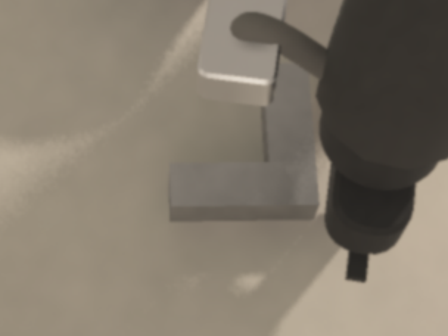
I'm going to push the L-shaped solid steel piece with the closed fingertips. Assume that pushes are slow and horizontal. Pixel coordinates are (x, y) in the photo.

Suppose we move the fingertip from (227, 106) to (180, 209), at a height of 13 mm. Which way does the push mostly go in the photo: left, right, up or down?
down

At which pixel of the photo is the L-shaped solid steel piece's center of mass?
(261, 160)

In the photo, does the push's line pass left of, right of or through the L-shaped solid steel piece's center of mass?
Left of it

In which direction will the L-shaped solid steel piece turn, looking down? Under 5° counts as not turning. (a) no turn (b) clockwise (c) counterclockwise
c
